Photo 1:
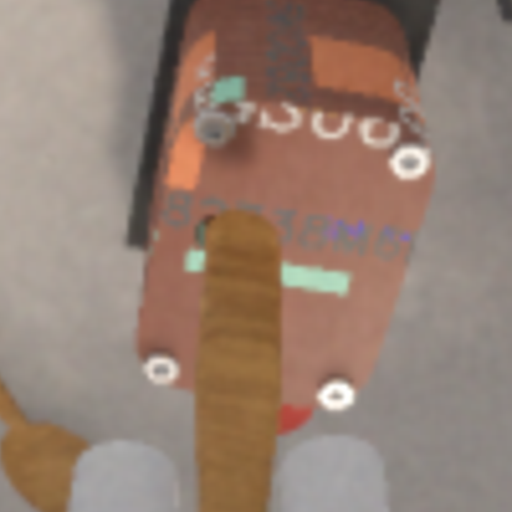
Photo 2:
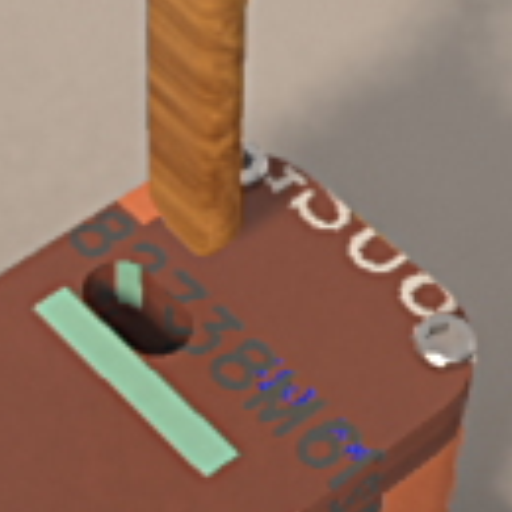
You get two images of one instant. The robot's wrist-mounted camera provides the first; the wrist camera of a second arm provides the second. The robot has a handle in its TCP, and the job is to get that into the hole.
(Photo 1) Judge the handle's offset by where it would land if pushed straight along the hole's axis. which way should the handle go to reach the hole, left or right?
left
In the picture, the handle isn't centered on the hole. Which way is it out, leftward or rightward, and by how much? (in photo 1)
Rightward, 1.2 mm
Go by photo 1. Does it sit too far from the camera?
No.
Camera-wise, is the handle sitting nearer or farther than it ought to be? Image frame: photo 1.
nearer
